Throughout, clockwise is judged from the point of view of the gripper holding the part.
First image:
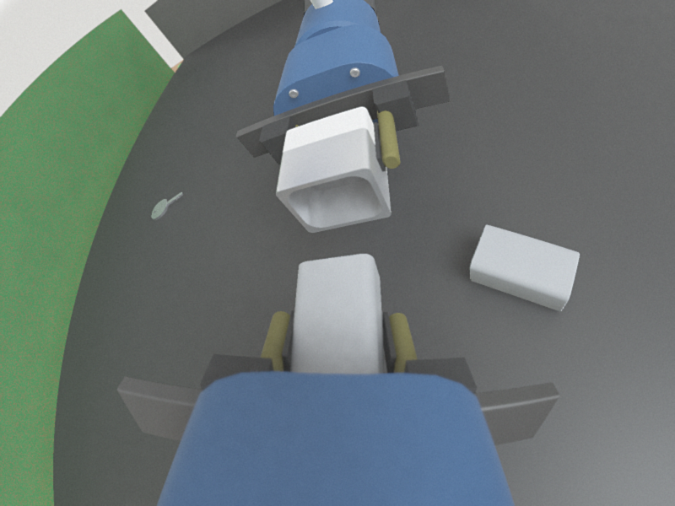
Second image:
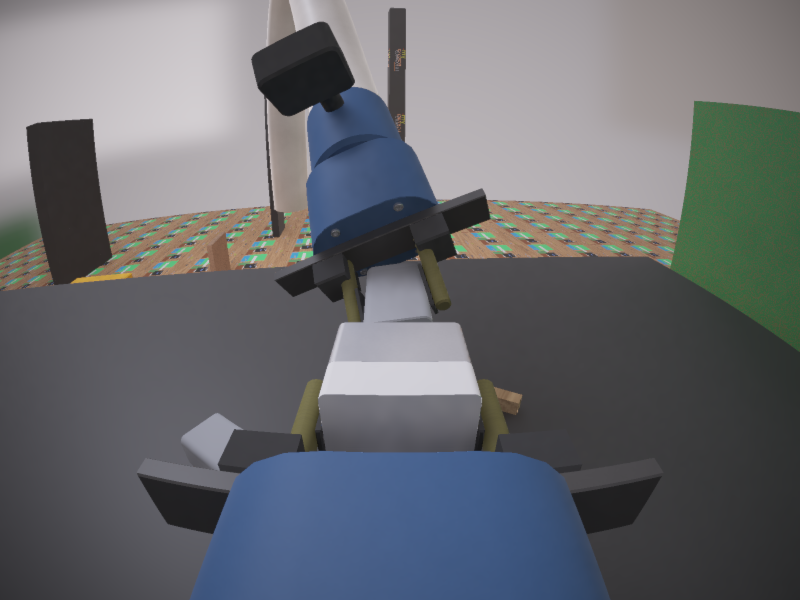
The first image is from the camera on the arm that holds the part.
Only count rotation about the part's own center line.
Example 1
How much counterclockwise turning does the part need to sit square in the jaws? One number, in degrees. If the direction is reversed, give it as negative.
-15
